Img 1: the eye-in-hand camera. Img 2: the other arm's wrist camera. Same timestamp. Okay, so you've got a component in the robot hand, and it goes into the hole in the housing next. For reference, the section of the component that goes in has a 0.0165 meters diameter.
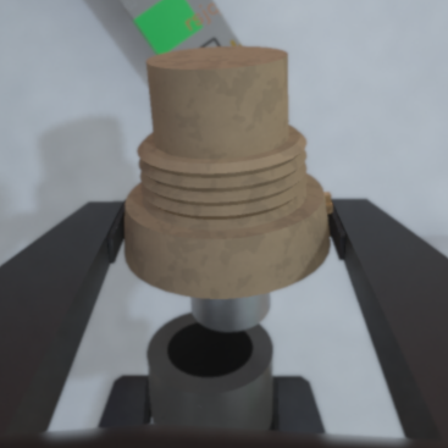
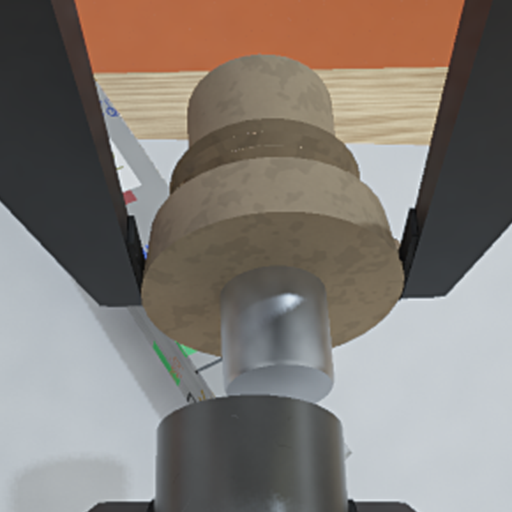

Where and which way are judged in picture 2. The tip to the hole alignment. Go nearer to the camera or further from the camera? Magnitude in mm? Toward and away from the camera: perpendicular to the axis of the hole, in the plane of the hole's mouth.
nearer, 2.2 mm
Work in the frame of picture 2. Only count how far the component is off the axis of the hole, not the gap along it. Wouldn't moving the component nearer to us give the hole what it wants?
Yes
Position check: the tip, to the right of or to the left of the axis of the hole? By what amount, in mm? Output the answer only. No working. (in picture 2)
right, 4.5 mm
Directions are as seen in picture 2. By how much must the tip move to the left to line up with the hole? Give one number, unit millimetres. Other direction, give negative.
4.5
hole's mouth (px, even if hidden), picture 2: (250, 435)
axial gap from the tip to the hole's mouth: 8.1 mm
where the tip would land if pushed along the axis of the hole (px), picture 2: (281, 440)
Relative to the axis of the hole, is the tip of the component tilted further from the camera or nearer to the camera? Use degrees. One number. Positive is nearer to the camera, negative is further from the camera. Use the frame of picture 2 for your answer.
0
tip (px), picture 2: (279, 389)
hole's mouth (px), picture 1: (210, 347)
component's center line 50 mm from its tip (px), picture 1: (217, 67)
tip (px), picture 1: (231, 307)
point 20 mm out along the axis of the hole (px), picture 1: (207, 263)
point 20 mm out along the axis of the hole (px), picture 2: (247, 312)
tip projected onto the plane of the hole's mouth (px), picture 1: (231, 339)
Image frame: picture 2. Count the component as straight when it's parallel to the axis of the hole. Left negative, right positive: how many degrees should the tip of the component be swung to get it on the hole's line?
-2°
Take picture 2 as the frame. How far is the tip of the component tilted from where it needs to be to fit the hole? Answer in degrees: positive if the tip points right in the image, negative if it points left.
+2°
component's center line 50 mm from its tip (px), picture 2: (260, 124)
